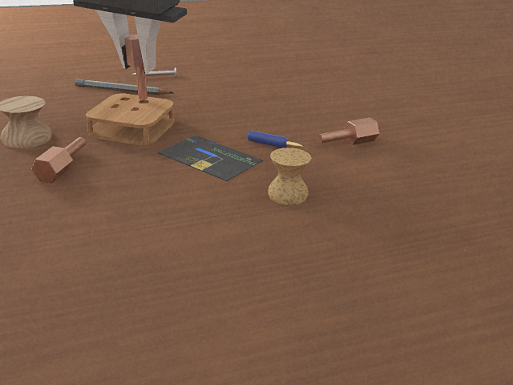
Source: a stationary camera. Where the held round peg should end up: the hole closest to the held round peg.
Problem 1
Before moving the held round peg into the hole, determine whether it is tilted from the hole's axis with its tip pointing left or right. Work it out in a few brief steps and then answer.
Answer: Tip at (143, 98)
50 mm back along its center line: (138, 50)
If it were straight, that would be at (140, 51)
The difference has a component of 1.9 px left
At about 1.01 px/mm, that's 1.9 / 1.01 = 1.9 mm
Its rear end leans asin(1.9 / 50) = 2° that way, so its tip points right
Answer: Right

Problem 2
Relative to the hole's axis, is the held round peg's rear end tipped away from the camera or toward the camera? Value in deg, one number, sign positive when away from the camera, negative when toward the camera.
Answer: 2

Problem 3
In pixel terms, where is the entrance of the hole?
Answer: (143, 101)

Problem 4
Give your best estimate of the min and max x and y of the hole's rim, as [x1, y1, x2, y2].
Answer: [138, 99, 149, 103]

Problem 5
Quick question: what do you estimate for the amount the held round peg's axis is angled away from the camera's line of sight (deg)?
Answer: 71 deg

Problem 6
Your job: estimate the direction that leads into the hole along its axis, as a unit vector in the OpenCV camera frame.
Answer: [-0.04, 0.87, 0.49]

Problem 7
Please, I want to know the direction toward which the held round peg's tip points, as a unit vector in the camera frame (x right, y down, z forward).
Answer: [0.01, 0.88, 0.47]

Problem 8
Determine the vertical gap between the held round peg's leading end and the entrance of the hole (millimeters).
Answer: 3.5 mm

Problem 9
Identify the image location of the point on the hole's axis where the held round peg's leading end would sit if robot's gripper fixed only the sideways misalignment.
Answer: (143, 98)

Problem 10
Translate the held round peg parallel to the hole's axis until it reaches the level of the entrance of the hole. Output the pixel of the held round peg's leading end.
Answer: (143, 101)
